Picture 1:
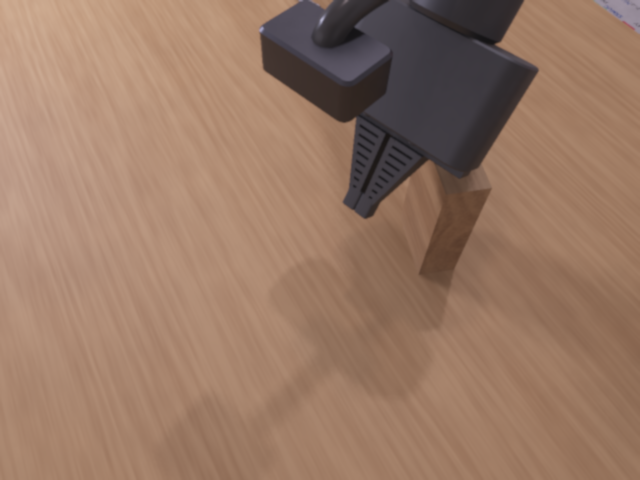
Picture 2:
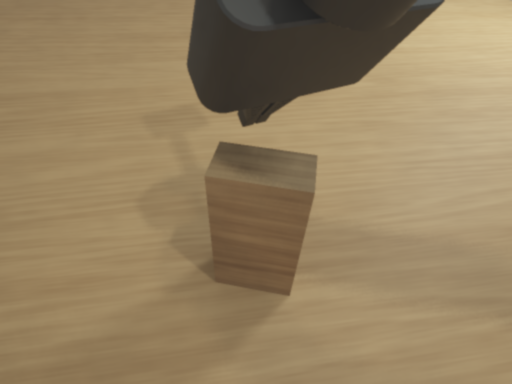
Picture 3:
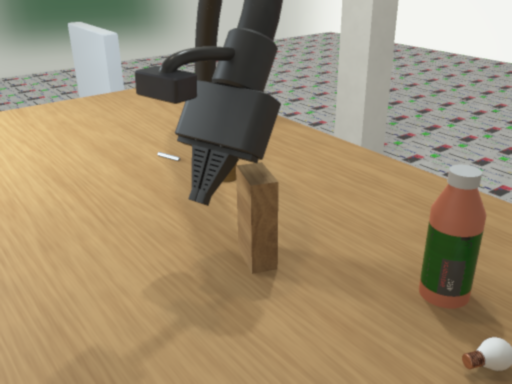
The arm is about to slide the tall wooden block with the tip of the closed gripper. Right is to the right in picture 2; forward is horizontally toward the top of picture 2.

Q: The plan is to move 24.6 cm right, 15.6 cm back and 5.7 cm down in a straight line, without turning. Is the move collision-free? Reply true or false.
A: true
